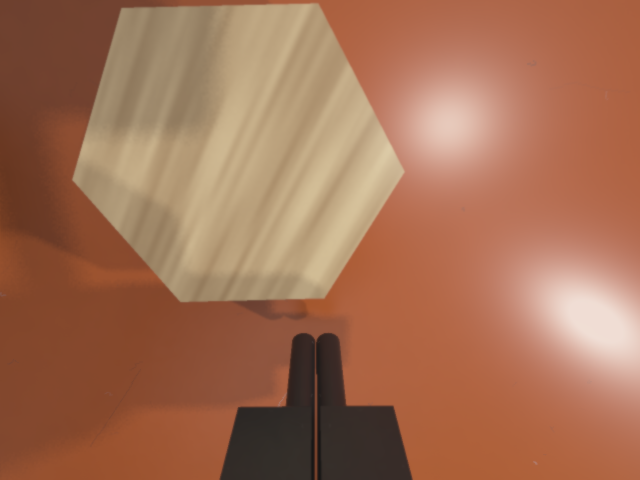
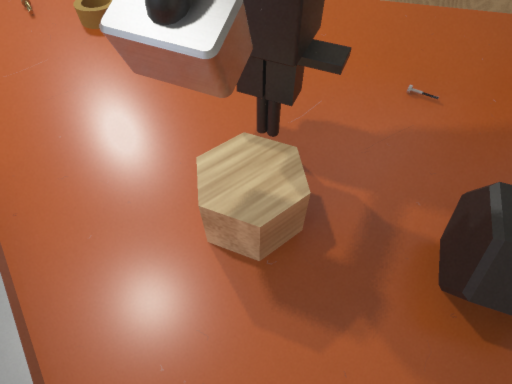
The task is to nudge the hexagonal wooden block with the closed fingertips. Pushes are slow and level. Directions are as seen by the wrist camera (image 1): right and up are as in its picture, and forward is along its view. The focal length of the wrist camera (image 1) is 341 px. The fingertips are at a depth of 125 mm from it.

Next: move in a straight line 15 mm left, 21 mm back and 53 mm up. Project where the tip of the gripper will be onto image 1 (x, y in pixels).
[267, 187]

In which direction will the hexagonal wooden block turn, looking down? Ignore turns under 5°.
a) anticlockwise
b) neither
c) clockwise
b
